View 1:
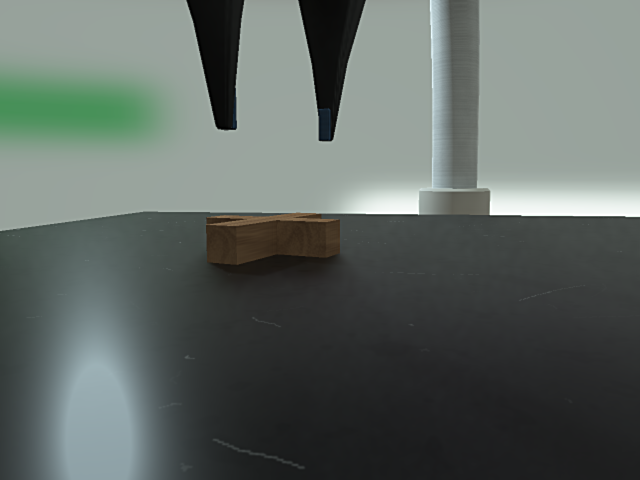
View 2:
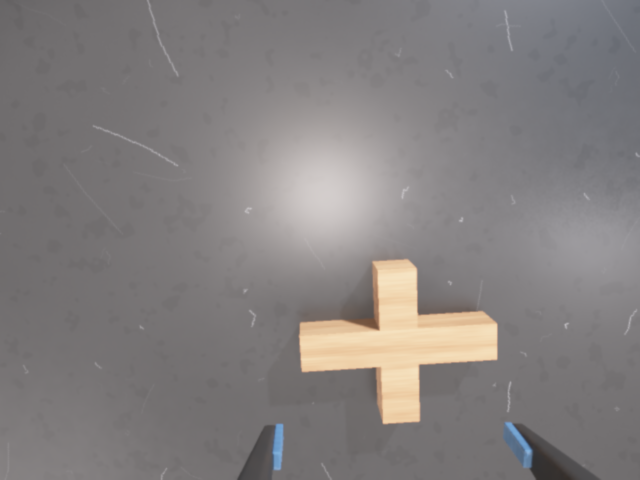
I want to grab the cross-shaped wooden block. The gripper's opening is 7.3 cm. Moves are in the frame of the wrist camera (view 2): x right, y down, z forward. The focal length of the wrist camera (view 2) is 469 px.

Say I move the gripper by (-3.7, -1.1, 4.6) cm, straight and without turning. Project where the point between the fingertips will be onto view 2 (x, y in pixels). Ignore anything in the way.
(289, 362)

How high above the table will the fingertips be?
0.6 cm

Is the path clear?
No.

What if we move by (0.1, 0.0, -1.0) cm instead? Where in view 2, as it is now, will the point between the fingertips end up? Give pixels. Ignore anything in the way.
(400, 441)
